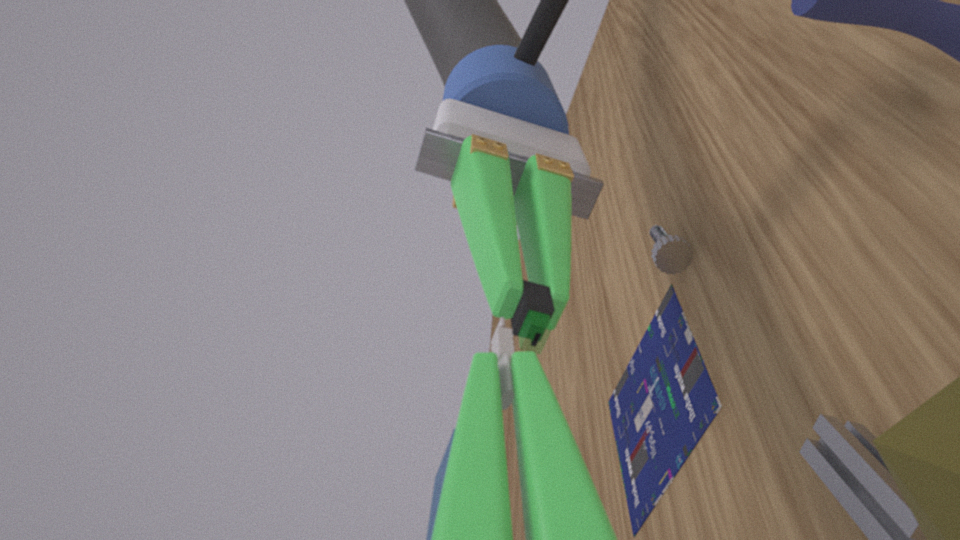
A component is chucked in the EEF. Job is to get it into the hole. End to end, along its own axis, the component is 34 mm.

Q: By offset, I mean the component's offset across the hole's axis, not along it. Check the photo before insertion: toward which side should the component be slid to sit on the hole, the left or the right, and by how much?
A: The right, 10 mm
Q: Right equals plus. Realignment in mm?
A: 10 mm
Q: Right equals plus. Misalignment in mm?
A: -10 mm
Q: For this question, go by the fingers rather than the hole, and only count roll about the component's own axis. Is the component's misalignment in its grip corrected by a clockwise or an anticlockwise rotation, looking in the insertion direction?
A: Anticlockwise
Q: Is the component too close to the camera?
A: Yes.
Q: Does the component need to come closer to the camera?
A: No.
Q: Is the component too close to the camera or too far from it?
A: Too close
